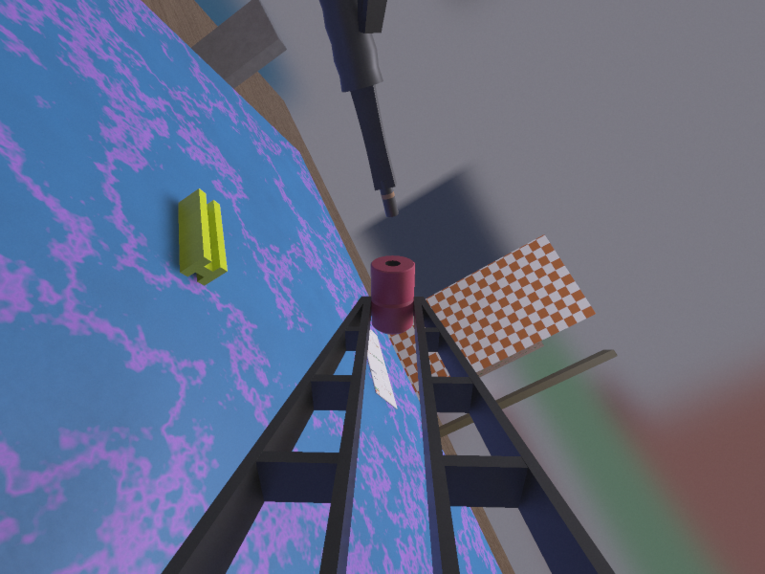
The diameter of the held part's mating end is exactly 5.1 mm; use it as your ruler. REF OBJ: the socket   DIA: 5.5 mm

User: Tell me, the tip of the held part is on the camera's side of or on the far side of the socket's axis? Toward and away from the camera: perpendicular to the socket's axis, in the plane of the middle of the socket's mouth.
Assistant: far side

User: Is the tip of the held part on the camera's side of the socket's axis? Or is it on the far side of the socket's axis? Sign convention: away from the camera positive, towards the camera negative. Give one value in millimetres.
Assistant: 22.7

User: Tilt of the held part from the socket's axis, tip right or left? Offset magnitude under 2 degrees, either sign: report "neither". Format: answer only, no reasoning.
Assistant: right

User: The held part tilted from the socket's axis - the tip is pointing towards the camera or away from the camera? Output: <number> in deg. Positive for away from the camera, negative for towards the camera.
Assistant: 6

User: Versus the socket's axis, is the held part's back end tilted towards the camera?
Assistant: yes
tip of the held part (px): (392, 214)
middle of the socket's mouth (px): (392, 263)
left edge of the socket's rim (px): (385, 263)
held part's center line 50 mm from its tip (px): (359, 74)
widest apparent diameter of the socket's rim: 15 px
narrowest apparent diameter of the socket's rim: 6 px
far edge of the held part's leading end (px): (392, 212)
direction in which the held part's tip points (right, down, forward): [0.23, 0.83, 0.50]
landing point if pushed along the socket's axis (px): (392, 242)
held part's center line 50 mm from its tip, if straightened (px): (393, 69)
